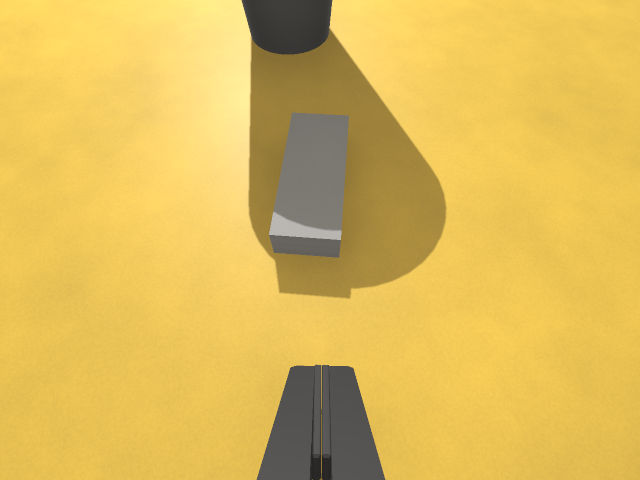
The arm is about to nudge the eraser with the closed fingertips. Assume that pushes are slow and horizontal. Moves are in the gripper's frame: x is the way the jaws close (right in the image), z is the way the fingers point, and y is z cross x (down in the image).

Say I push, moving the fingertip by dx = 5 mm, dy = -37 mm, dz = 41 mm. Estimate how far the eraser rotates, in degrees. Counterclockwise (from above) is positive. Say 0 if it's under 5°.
9
